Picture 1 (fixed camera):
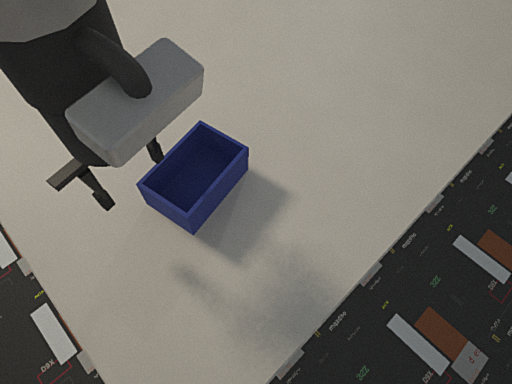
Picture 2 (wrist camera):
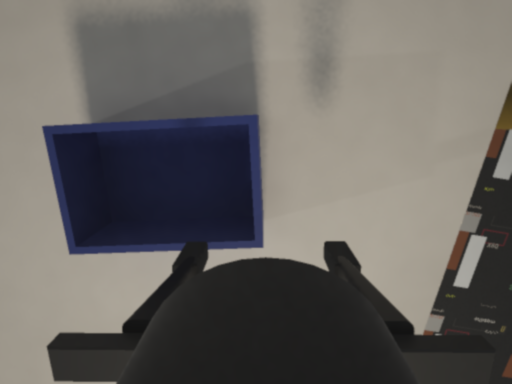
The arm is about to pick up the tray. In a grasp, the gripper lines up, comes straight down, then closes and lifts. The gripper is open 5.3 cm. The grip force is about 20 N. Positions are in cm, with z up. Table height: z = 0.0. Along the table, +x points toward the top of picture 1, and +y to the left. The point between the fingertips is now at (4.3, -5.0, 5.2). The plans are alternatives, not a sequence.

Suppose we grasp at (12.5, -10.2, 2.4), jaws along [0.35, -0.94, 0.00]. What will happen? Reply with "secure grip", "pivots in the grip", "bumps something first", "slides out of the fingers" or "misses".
slides out of the fingers

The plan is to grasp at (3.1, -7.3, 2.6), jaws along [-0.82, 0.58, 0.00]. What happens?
It's held firmly, and lifts cleanly.

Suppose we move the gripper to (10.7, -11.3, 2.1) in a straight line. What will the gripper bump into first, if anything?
The tray

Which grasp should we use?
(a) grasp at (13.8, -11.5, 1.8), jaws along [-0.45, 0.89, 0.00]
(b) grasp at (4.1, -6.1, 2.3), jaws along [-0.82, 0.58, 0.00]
(b)

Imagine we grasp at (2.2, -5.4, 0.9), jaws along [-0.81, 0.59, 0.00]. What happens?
It's held firmly, and lifts cleanly.

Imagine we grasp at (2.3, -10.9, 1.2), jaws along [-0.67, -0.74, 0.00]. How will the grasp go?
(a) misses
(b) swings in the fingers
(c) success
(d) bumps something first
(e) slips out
c

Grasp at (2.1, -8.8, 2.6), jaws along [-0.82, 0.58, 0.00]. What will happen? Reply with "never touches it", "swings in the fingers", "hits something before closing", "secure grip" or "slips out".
secure grip

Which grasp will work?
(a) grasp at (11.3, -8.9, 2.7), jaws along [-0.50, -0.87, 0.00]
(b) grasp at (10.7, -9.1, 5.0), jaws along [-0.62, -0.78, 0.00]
(a)
